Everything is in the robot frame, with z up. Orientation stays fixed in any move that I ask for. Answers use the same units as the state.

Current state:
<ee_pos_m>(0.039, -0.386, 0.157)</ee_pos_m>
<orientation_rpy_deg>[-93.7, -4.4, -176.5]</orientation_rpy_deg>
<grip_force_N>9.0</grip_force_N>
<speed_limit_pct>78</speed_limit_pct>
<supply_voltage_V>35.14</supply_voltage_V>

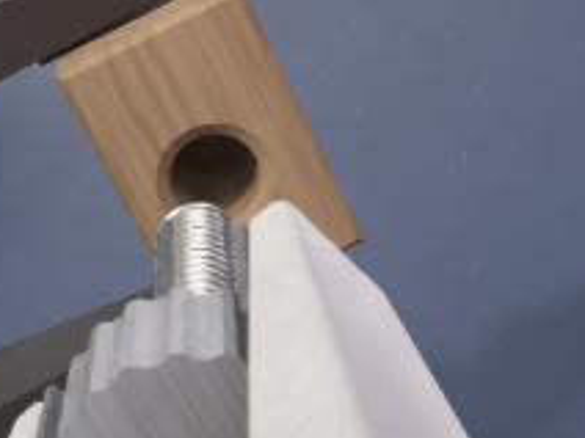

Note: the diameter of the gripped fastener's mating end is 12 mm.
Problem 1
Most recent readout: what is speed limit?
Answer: 78%
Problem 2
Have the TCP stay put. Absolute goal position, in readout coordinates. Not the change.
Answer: (0.039, -0.386, 0.157)
